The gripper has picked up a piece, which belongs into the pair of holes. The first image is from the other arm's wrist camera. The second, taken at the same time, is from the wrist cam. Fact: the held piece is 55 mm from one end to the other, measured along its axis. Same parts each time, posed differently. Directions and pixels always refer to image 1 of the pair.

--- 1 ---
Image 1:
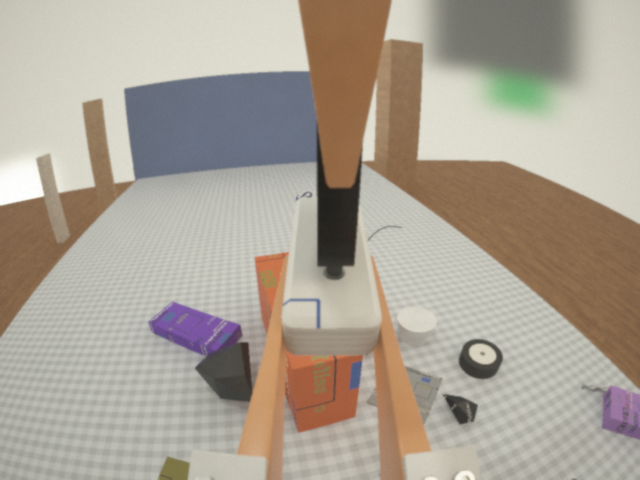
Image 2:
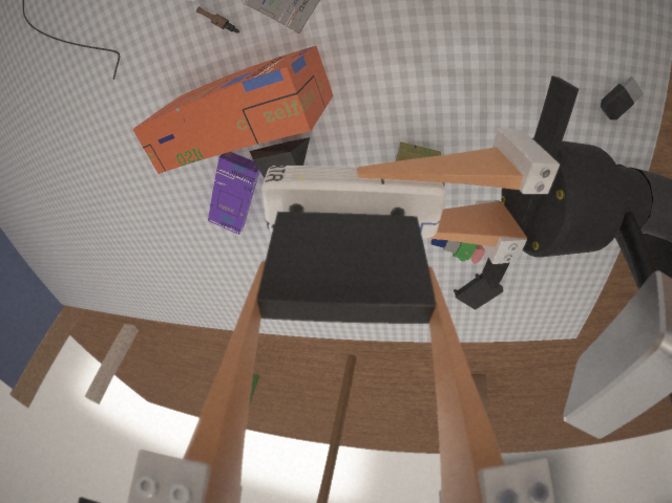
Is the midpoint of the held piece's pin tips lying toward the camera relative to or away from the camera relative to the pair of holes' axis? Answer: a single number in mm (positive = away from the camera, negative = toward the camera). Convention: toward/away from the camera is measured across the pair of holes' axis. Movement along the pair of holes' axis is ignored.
0.0

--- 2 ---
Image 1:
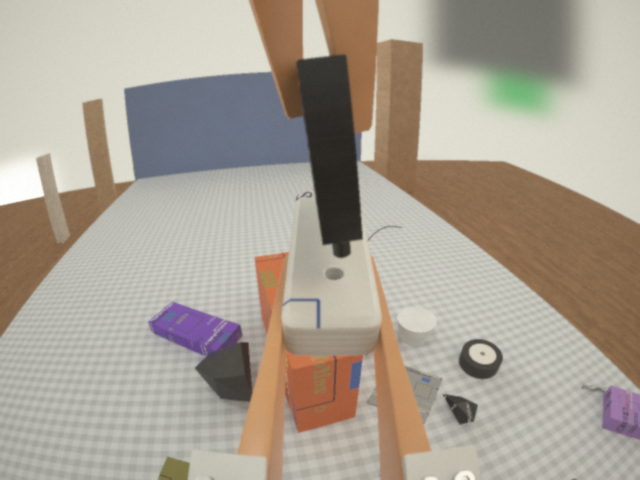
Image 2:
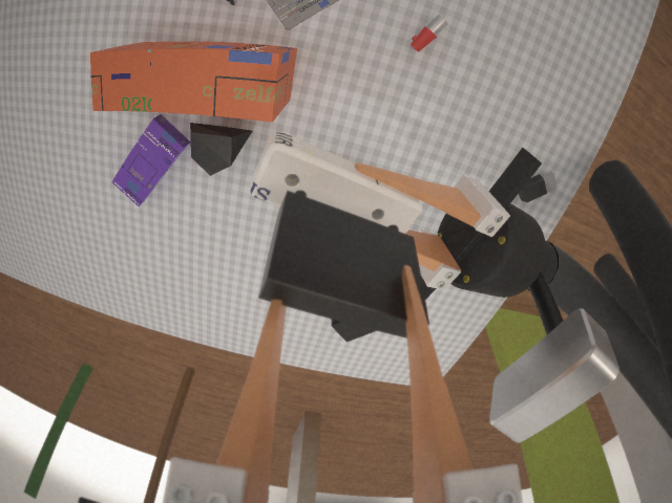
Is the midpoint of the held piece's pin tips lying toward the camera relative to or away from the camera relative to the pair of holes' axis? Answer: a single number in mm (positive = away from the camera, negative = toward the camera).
-4.4

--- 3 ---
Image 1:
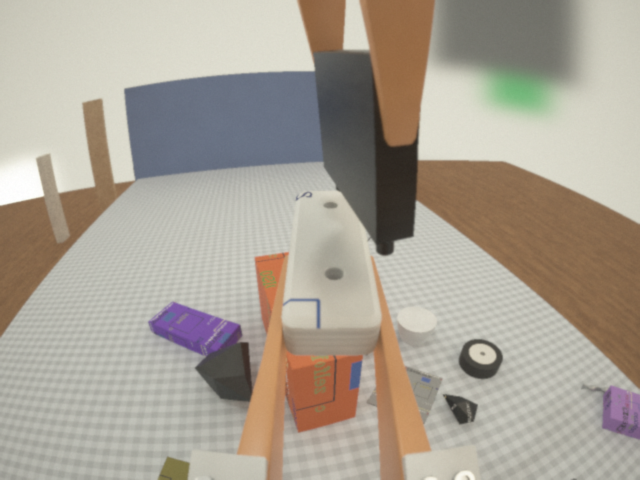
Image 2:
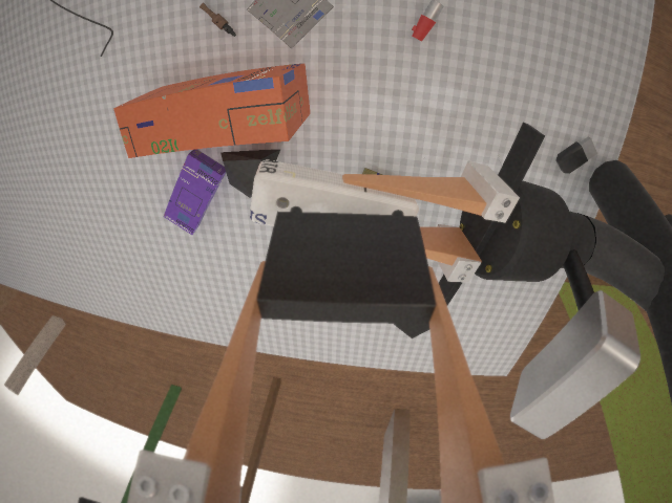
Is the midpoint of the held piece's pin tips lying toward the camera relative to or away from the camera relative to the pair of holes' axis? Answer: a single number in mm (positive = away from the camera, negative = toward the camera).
-5.1

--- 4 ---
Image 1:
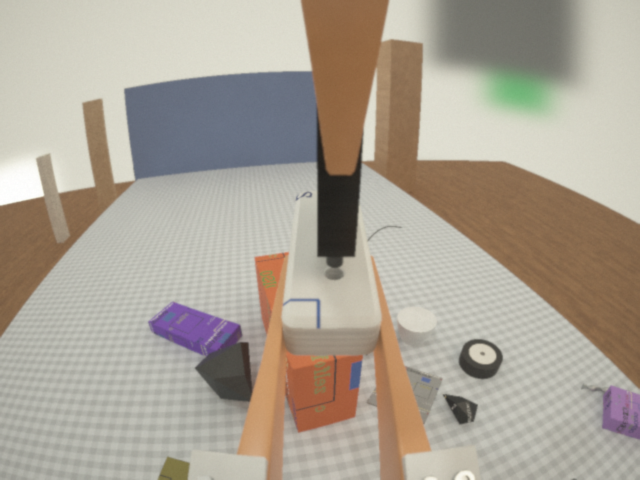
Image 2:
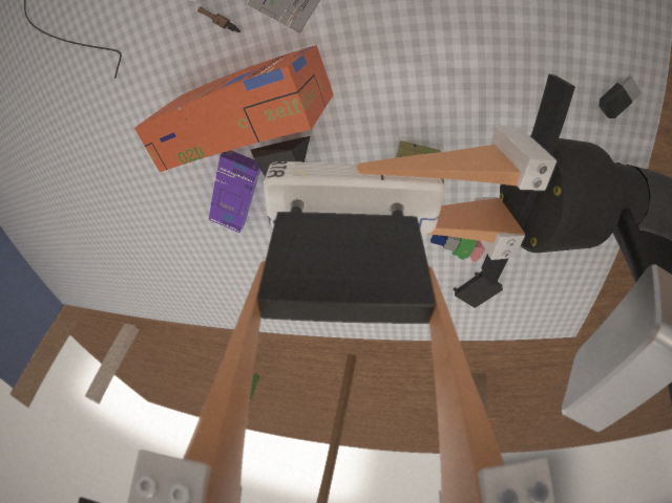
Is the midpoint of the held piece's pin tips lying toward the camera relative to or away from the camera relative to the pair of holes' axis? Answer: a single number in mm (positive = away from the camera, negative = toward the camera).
0.1

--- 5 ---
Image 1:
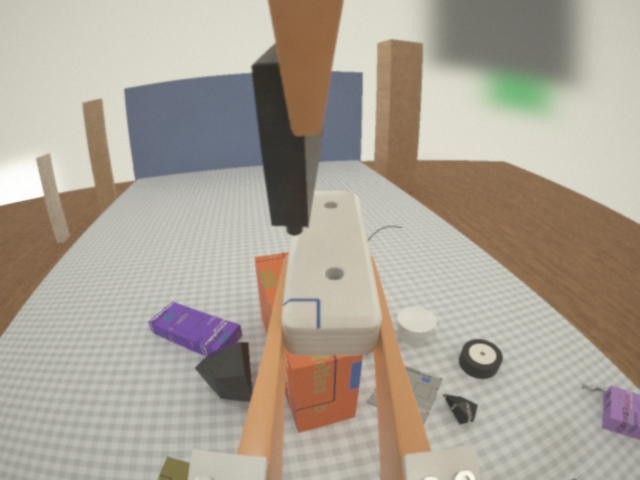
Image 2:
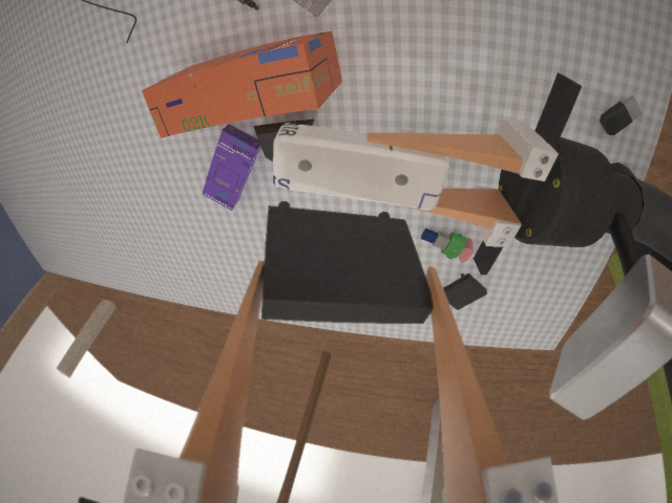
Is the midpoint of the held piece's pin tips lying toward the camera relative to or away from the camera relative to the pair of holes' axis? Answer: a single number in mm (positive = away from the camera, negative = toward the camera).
6.1

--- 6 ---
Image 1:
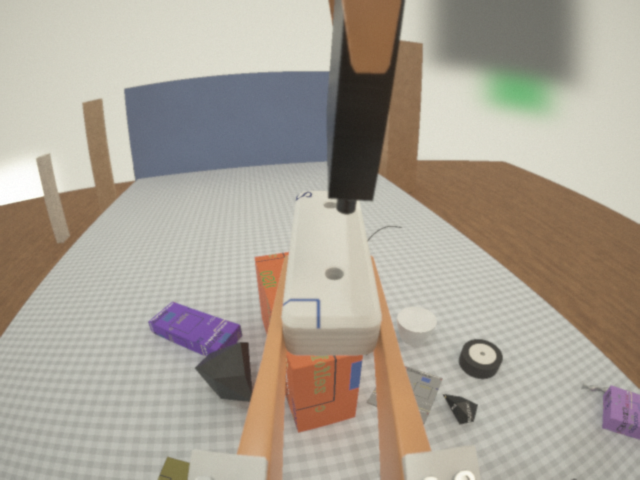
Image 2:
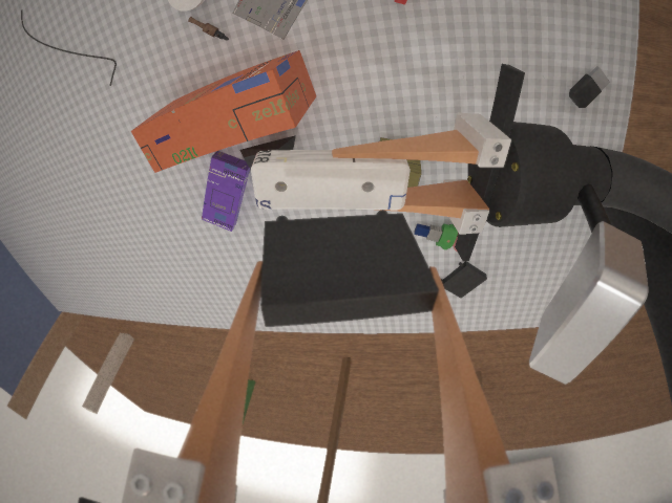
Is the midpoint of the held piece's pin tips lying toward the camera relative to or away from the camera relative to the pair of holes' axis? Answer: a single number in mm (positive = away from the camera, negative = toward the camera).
-4.0
